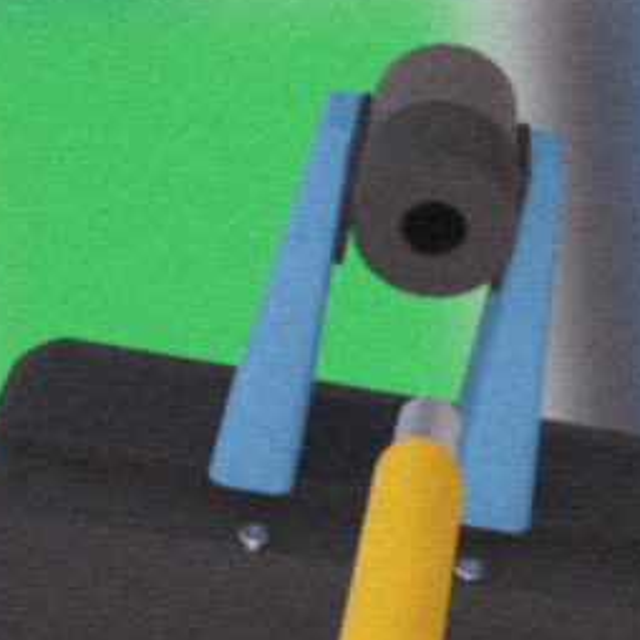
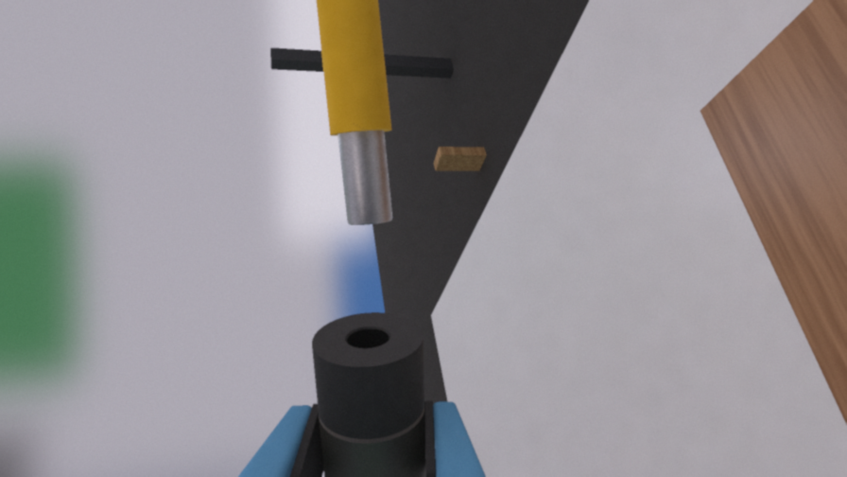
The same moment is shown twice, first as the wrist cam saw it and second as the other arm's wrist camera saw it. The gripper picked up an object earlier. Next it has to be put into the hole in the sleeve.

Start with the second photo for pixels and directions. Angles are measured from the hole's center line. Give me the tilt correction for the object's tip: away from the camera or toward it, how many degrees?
Away from the camera, 9°

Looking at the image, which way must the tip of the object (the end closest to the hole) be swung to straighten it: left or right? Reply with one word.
left

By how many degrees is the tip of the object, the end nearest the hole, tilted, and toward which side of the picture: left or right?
3° to the right

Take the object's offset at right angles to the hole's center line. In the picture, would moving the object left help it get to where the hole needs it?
Yes

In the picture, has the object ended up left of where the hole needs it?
No

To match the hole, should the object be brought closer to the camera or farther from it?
Farther

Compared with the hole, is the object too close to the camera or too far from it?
Too close

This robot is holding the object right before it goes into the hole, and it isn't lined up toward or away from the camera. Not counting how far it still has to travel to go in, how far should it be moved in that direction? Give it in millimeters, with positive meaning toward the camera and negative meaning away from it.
-10.0 mm
